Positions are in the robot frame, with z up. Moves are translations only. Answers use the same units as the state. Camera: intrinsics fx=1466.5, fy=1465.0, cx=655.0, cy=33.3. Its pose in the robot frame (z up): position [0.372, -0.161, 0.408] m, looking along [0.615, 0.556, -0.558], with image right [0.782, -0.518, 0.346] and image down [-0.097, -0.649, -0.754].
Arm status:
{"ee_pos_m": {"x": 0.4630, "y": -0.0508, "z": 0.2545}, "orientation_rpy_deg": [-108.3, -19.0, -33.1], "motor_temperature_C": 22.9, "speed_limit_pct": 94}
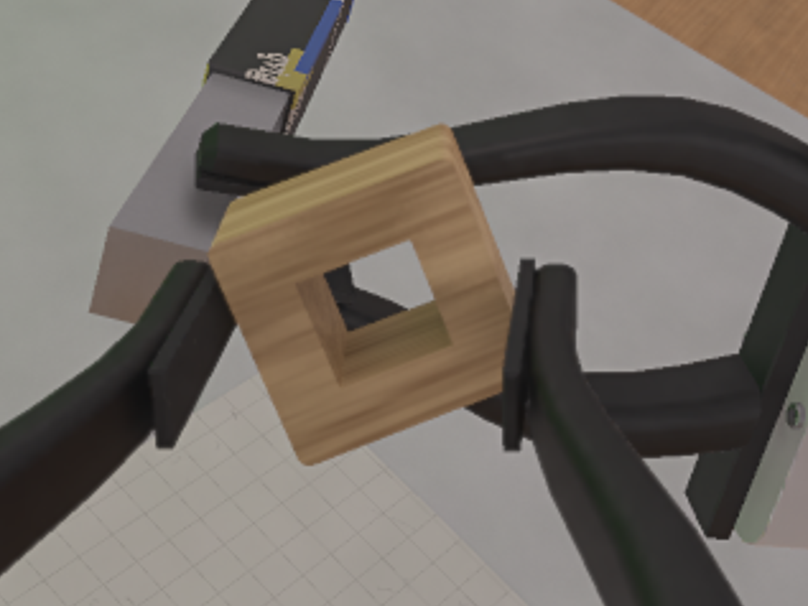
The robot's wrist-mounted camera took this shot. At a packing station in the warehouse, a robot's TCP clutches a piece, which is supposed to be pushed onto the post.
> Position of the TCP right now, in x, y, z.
{"x": 0.4630, "y": -0.0508, "z": 0.2545}
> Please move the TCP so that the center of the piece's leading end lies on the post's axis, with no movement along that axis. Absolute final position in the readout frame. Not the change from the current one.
{"x": 0.4350, "y": -0.0360, "z": 0.2396}
